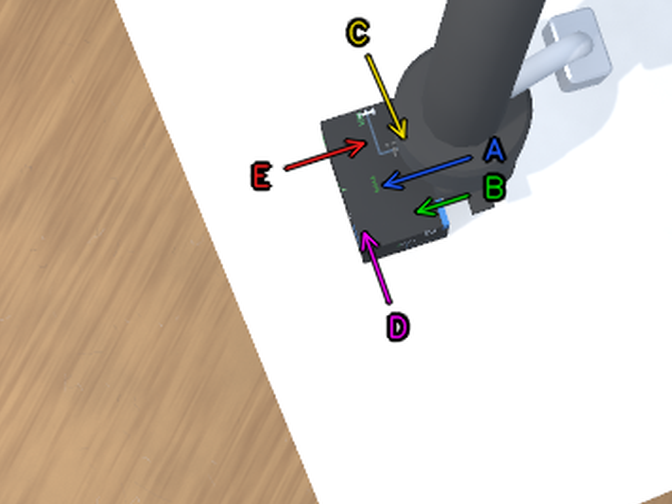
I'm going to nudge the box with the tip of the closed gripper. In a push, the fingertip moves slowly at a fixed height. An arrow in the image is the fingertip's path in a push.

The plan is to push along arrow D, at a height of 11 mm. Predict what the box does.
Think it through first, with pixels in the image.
The push goes from (389, 302) to (364, 233).
In the image, it goes mostly up.
The center of mass is at (384, 180). Projected to the push's height, it's at (384, 185).
The push's line passes left of the center of mass.
Pushing up, left of the center of mass, turns it clockwise.
Answer: It slides, and turns clockwise by about 10° (seen from above).
